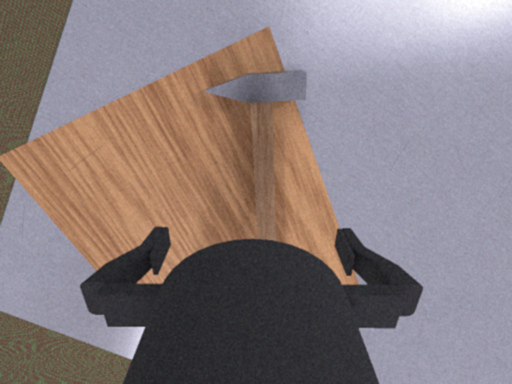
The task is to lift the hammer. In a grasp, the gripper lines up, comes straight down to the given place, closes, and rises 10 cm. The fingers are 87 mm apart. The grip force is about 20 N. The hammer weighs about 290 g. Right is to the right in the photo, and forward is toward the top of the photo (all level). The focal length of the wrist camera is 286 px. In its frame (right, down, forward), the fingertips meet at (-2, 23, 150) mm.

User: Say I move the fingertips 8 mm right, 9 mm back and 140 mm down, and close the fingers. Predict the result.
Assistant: It's held firmly, and lifts cleanly.

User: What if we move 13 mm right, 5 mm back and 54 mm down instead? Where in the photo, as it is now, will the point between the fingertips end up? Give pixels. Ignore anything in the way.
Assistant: (271, 196)

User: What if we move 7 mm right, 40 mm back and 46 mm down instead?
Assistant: (263, 245)
